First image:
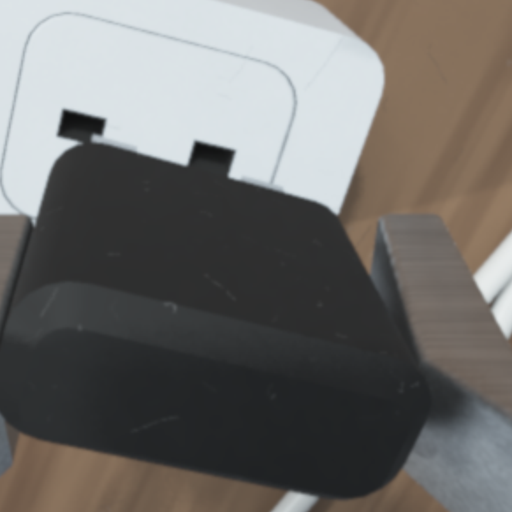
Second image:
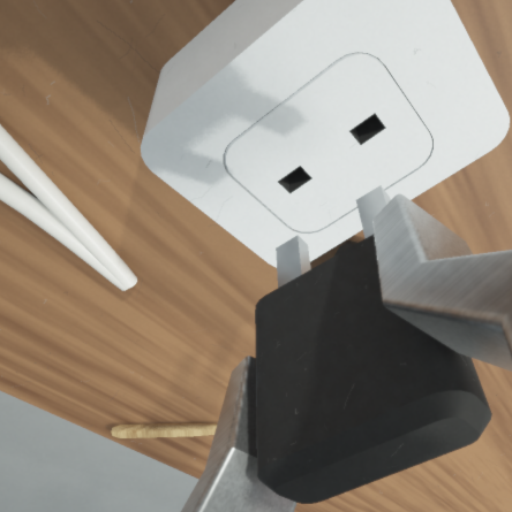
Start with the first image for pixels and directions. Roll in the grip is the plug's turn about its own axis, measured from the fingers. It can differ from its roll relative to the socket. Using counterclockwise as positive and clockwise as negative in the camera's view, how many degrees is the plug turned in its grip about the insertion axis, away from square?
-18°
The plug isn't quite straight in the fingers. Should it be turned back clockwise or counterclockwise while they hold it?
It should be turned back counterclockwise, 18 degrees.
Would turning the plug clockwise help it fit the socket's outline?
No.
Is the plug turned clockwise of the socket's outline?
Yes.
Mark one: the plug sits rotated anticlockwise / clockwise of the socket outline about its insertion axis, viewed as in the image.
clockwise
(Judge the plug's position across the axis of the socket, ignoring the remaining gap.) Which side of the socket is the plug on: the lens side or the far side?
the lens side
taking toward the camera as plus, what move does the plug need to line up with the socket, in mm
-1.5 mm
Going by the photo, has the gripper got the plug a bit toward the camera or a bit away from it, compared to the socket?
A bit toward the camera, 1.5 mm.
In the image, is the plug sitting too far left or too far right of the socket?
Right
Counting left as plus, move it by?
5.5 mm
